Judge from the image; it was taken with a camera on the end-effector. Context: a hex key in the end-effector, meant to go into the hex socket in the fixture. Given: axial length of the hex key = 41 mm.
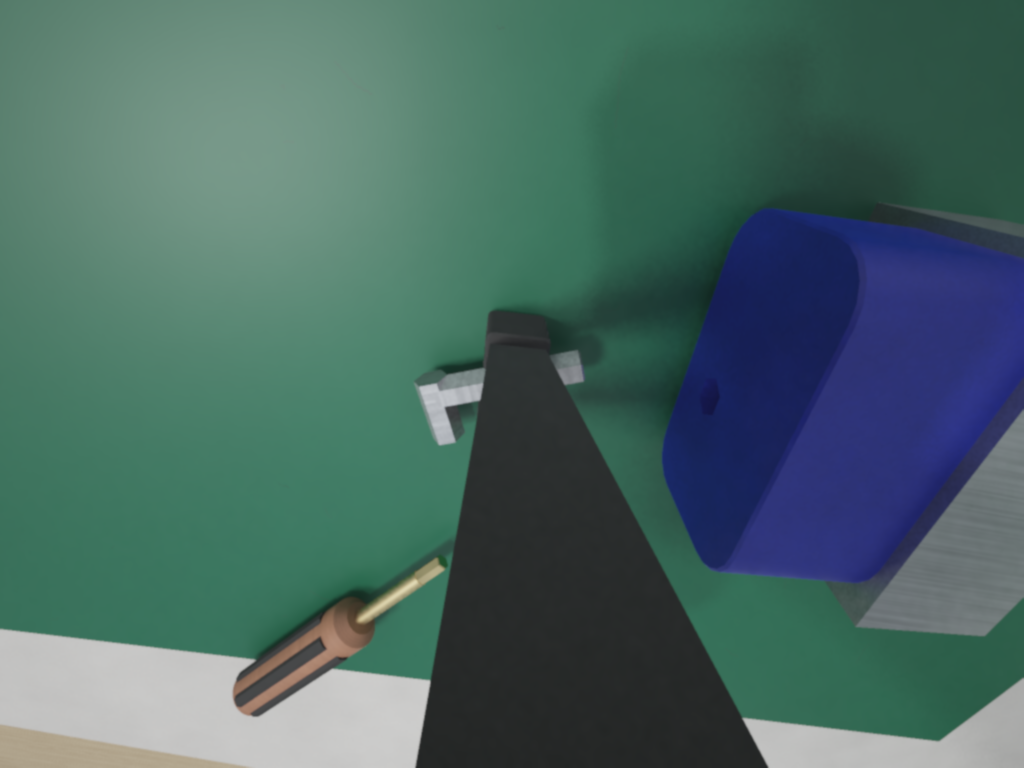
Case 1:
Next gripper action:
Swing the hex key's tail end 17° toward the top of the picture and 10° nearer to the camera, pivoting on its tip. Shift the hex key 4 mm toward the bottom of the picture and 8 mm nearer to the camera. Then slide it straight in.

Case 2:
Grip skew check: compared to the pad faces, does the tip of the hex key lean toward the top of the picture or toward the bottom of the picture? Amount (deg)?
Up, 19°

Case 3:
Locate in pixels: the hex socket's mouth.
[709, 396]

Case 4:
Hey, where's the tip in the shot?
[582, 365]

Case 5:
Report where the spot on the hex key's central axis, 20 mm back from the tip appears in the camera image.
[500, 381]

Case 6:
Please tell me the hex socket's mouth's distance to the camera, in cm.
11.7 cm

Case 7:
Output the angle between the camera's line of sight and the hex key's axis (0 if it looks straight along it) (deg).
88°

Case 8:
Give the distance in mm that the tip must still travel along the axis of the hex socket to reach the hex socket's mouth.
28 mm

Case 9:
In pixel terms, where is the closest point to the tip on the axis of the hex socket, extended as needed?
[588, 383]

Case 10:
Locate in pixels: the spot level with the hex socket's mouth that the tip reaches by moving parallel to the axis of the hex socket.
[694, 378]
